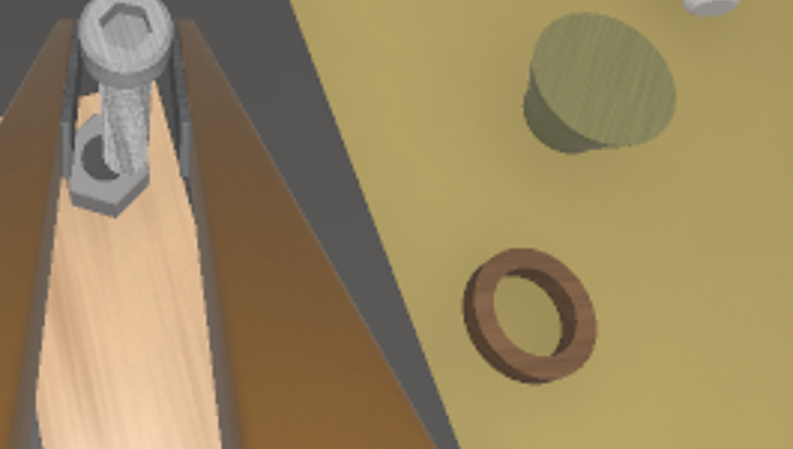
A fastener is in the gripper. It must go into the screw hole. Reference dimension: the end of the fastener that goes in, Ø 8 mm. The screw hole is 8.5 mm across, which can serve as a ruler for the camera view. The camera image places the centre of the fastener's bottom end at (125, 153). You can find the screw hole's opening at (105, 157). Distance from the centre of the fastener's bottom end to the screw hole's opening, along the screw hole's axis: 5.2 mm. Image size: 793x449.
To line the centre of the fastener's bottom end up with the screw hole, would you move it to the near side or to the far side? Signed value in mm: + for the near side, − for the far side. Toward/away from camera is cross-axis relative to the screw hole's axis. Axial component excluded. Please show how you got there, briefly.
Lower end at (125, 153), screw hole at (105, 157)
Gap along the axis ≈ 5.2 mm
Pushed straight in, it lands at (125, 162)
Its miss has a component of 4.7 px to the near side
Scale that way ≈ 5.67 px/mm
Offset = 4.7 / 5.67 = 0.8 mm
So: -0.8
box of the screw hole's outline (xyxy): [81, 134, 128, 181]
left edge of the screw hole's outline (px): (81, 157)
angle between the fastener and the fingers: 46 degrees
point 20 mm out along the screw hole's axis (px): (104, 119)
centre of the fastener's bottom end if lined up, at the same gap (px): (104, 148)
